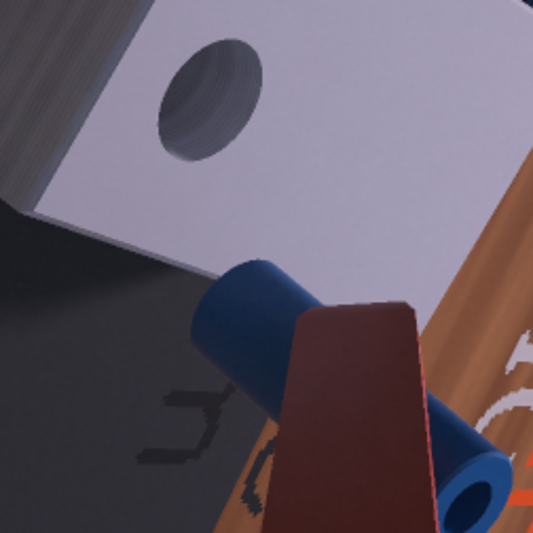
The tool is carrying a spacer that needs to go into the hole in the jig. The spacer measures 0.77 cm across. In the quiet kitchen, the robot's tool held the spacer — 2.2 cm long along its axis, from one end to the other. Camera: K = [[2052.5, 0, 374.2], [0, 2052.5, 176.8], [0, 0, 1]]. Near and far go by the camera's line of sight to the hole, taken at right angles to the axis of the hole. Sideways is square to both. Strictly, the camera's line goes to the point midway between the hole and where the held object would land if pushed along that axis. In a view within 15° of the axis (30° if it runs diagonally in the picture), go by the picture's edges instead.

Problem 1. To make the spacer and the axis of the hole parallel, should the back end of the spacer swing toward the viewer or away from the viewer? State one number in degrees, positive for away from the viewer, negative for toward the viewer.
2

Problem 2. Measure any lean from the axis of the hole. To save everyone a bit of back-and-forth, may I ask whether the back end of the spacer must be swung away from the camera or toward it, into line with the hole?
Away

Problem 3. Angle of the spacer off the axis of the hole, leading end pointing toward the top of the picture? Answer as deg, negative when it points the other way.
3

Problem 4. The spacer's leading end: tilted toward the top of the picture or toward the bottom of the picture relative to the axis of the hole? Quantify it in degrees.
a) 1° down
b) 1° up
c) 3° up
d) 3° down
c

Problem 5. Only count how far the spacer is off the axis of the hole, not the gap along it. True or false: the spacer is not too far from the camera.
False

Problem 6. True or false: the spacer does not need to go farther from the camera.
True

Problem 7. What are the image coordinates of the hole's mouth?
[211, 100]

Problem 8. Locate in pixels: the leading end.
[238, 310]

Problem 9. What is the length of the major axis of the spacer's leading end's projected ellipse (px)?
117 px

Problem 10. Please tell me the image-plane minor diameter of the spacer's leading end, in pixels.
71 px

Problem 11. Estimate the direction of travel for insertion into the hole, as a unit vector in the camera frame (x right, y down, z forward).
[-0.69, -0.45, 0.57]

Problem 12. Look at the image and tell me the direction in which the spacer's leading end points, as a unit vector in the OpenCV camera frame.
[-0.64, -0.48, 0.60]

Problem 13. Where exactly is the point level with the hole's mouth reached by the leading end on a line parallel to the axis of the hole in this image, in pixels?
[158, 250]
